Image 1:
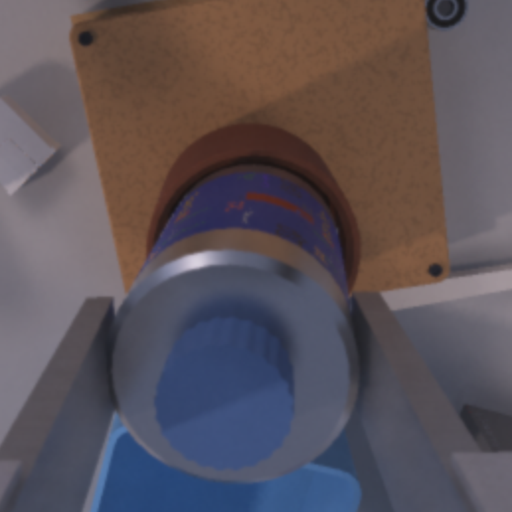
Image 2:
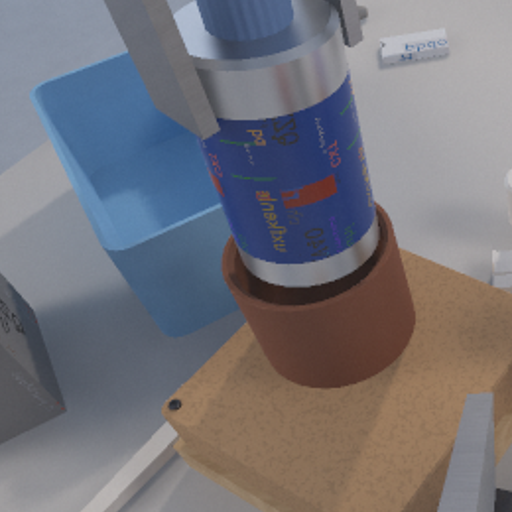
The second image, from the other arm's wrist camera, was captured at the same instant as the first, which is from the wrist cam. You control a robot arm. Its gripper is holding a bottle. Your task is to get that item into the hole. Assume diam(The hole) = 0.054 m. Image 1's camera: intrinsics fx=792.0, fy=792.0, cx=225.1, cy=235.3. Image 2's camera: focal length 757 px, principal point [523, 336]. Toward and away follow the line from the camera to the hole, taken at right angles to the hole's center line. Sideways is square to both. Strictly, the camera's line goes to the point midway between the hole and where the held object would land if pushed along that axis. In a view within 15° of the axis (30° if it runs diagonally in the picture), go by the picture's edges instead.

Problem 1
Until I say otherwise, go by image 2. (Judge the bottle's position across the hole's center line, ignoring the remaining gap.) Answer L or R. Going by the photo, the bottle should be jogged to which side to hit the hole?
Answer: L
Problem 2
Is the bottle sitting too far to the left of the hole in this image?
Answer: No
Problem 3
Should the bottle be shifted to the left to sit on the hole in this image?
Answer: Yes
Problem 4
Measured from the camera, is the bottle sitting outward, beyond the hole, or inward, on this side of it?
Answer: Inward
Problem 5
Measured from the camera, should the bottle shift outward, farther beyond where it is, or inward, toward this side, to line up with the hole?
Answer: Outward
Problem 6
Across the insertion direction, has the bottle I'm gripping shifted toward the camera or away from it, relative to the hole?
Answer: It has shifted toward the camera.
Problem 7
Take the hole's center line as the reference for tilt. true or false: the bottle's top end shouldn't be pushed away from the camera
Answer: true
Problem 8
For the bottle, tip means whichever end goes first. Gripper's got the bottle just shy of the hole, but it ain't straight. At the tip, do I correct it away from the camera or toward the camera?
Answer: Away
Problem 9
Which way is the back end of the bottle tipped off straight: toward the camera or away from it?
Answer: The back end is tipped away from the camera.
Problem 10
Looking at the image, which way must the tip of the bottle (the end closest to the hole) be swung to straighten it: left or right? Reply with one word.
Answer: right
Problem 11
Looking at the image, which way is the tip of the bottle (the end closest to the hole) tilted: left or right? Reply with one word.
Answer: left
